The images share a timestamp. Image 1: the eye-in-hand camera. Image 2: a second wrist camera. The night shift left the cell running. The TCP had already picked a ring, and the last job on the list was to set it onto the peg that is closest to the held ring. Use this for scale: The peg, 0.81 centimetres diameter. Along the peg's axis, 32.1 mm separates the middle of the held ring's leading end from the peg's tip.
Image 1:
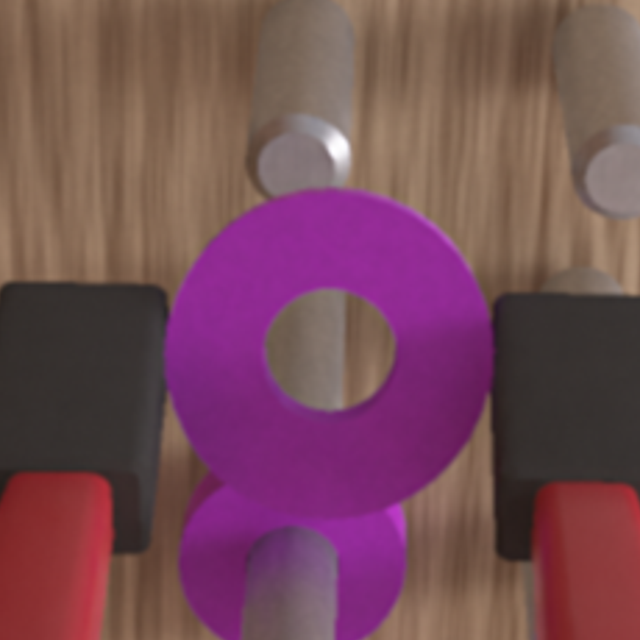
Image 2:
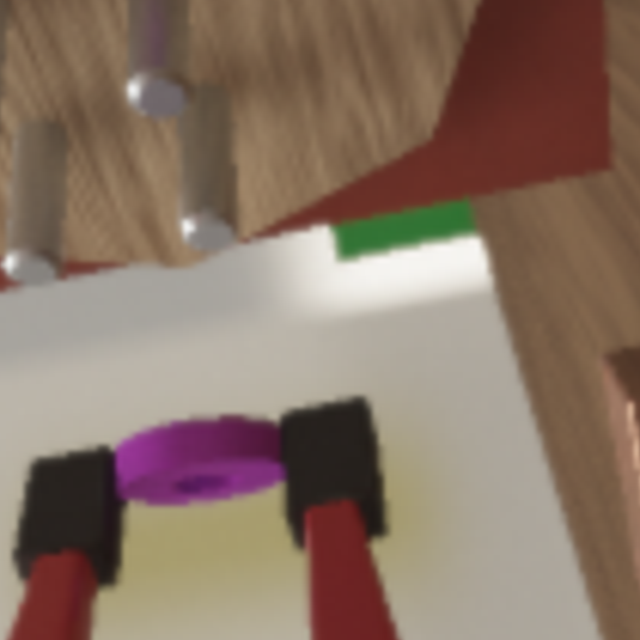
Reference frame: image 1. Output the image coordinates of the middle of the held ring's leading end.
(329,345)

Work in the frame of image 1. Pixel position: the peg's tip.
(297,167)

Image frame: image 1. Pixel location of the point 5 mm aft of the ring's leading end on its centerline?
(329,355)

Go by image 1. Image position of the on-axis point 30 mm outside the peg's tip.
(282,353)

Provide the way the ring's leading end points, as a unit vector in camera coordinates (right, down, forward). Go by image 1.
[-0.06, -0.02, 1.00]

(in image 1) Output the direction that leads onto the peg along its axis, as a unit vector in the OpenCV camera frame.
[-0.03, -0.38, 0.92]

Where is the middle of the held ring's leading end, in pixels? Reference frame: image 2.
(200,440)

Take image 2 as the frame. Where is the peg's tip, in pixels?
(211,236)

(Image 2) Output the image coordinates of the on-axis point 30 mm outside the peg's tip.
(221,413)

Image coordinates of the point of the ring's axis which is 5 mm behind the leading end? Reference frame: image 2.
(205,479)

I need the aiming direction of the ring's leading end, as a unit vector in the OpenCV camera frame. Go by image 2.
[-0.13, -0.93, 0.34]

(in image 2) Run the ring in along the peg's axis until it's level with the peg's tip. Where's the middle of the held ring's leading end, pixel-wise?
(192,250)

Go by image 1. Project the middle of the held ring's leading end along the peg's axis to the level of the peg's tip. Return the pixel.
(338,147)

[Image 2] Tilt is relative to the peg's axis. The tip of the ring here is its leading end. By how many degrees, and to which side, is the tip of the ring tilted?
4° to the left

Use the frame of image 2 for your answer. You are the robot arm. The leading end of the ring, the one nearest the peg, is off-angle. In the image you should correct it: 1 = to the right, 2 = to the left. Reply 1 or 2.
1

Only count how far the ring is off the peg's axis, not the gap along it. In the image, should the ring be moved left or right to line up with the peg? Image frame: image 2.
Right

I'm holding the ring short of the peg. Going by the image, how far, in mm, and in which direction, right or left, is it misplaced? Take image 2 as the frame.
2.7 mm, left

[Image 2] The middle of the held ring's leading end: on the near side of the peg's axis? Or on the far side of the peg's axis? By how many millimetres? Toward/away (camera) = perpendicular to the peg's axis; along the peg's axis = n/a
far side, 2.5 mm

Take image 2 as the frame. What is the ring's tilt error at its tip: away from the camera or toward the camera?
The tip is off by 21° toward the camera.

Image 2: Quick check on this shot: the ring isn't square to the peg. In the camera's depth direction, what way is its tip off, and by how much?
Toward the camera, 21°
